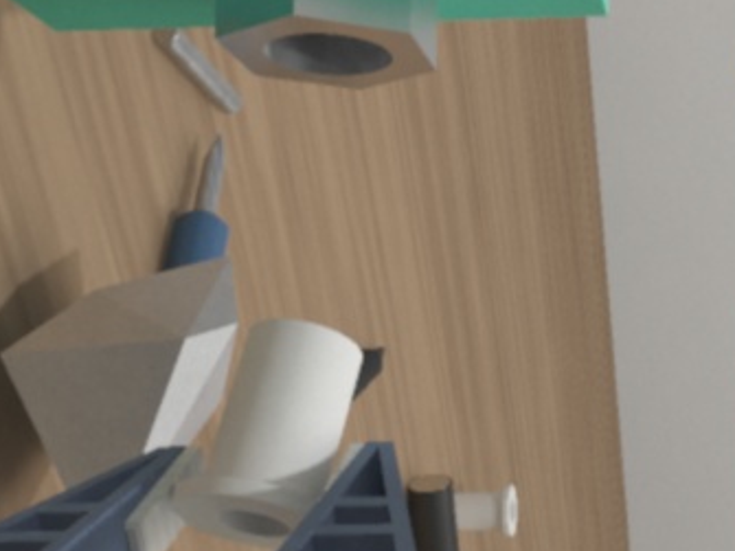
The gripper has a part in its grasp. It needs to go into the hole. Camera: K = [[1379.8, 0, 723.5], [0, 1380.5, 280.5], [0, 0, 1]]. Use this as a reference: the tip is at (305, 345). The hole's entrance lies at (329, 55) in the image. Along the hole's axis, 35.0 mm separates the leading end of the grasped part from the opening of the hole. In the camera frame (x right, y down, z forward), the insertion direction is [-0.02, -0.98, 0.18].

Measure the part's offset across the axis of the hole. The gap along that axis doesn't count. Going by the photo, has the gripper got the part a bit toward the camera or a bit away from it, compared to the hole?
A bit away from the camera, 4.3 mm.
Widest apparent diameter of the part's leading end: 116 px
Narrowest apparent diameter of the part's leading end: 45 px
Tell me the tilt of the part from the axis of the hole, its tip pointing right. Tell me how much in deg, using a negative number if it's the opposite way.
13
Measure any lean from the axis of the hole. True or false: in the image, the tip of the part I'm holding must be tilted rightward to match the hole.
False
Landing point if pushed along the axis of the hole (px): (315, 65)
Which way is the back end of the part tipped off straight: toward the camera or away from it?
The back end is tipped toward the camera.
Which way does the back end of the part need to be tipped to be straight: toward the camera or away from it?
The back end needs to be tipped away from the camera.
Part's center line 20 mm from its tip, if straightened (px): (300, 514)
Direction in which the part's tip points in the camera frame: [0.11, -0.86, 0.49]
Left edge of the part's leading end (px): (249, 333)
